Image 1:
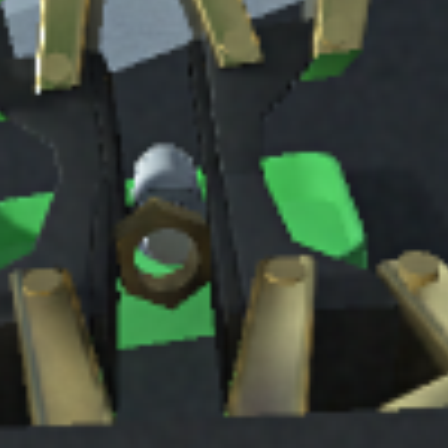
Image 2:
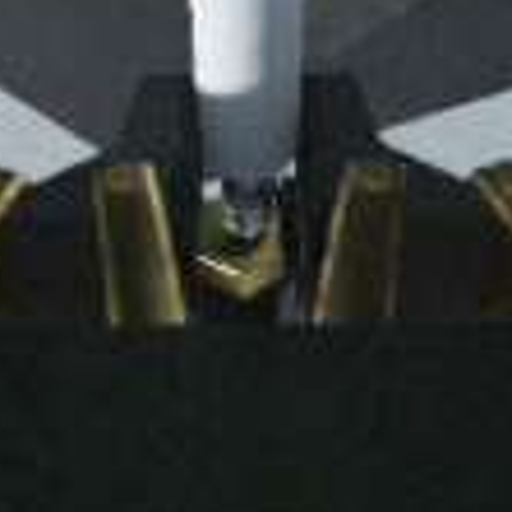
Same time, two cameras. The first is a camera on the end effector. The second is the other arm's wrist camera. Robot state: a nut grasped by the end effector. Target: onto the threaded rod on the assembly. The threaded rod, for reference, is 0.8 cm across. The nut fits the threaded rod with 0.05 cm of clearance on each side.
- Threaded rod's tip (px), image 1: [171, 241]
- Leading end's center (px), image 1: [159, 245]
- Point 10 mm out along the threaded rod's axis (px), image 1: [173, 255]
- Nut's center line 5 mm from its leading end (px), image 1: [164, 256]
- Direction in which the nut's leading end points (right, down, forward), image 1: [-0.16, -0.24, 0.96]
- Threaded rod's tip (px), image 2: [249, 214]
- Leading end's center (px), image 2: [238, 230]
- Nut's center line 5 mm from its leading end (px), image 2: [242, 248]
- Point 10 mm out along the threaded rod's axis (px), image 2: [250, 257]
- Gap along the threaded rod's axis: 3 mm
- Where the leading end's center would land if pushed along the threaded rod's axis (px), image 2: [237, 216]
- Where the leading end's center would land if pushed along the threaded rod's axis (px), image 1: [159, 240]
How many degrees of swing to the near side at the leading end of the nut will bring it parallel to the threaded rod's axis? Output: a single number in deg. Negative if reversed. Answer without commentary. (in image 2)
-7
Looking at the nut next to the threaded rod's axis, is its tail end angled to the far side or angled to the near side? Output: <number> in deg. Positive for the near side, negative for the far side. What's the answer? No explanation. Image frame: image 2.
-7
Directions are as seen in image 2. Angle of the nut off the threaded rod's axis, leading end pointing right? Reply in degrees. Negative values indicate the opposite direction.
-7
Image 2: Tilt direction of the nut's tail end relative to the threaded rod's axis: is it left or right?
Right
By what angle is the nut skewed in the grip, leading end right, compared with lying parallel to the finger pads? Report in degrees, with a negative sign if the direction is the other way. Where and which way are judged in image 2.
-7
